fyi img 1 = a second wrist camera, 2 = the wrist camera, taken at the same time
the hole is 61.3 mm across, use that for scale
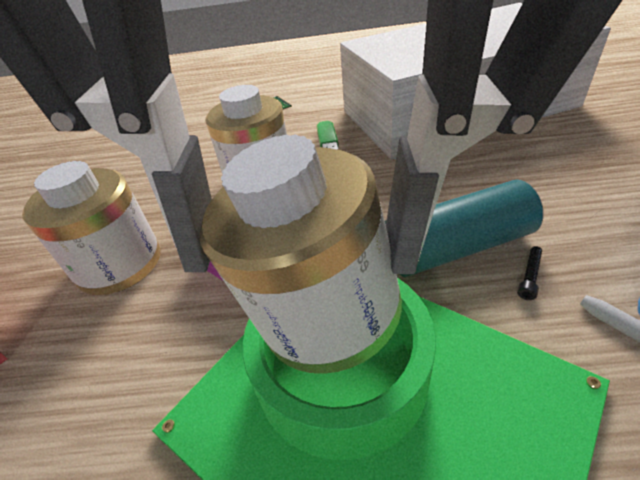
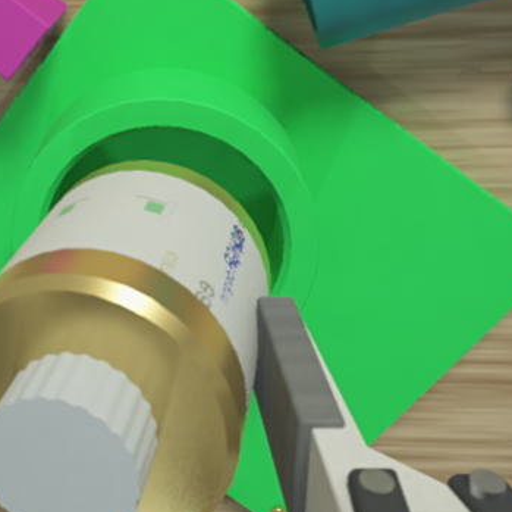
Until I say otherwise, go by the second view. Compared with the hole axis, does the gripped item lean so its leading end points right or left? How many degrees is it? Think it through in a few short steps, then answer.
Leading end at x=155, y=265
50 mm back along its center line: x=93, y=395
If it were straight, that would be at x=141, y=400
The difference has a component of 47.8 px left
At about 5.53 px/mm, that's 47.8 / 5.53 = 8.6 mm
Its tail end leans asin(8.6 / 50) = 10° that way, so its leading end points right
Final answer: 10 deg right

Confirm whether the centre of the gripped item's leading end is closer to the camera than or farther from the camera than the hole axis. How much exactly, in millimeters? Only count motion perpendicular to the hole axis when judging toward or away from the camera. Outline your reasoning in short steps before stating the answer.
The second view: leading end at x=155, y=265, hole at x=162, y=246
The first view: leading end at x=331, y=310, hole at x=336, y=331
Let g be the gap along the axis, d the offset away from the second view's camera, and s the offset to the right in the second view
s ≈ -1.2 mm
In the second view it looks 4.6 mm out along the axis: 0.45 g + 0.89 d + 0.01 s = 4.6
In the first view it looks 8.1 mm out along the axis: 0.56 g - 0.82 d - 0.13 s = 8.1
Solving: g = 12.5 mm, d = -1.1 mm
Final answer: 1.1 mm closer

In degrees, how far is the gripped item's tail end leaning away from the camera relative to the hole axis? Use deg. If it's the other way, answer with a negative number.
+1

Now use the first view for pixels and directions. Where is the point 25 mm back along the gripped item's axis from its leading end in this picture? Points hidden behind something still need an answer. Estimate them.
x=313, y=268

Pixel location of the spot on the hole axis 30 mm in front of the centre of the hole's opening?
x=330, y=283

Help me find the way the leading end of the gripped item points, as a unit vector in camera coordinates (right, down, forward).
[0.28, 0.70, 0.66]

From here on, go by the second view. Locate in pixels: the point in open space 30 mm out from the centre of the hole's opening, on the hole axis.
x=156, y=310

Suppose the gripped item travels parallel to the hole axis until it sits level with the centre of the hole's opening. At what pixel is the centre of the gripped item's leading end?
x=158, y=241

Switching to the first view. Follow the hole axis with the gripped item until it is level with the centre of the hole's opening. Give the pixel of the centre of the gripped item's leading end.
x=334, y=328

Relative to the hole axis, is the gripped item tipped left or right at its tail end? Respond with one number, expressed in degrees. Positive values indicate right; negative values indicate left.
-10

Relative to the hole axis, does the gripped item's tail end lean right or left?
Left
